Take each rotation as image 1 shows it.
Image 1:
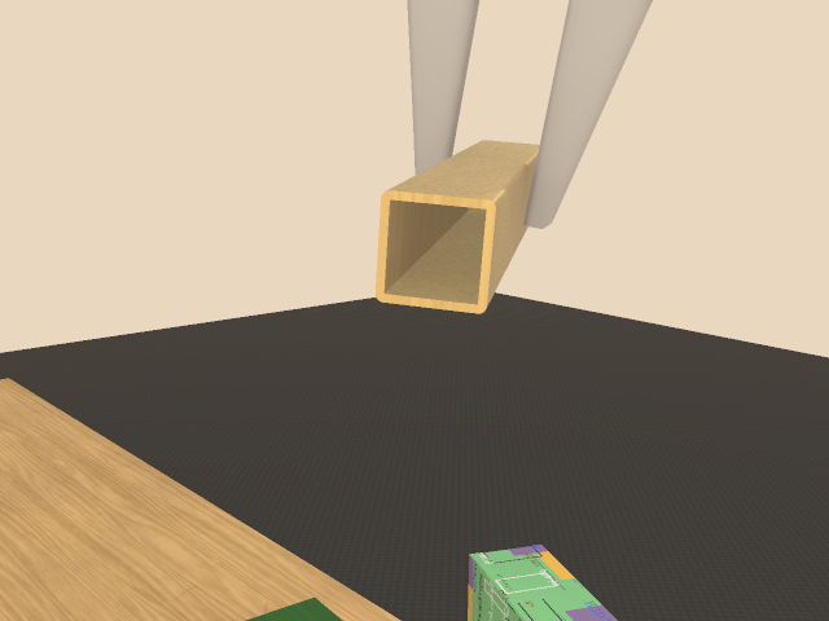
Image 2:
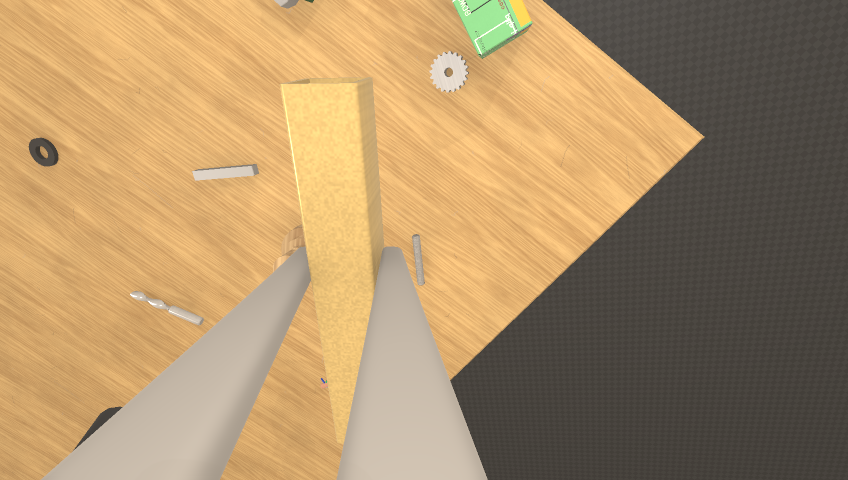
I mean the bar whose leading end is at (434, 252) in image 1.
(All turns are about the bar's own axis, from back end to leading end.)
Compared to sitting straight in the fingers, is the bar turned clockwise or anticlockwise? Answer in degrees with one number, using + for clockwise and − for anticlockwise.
-6
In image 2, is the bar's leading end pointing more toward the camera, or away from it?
Away
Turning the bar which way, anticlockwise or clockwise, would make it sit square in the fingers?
Clockwise
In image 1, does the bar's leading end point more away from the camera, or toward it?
Toward
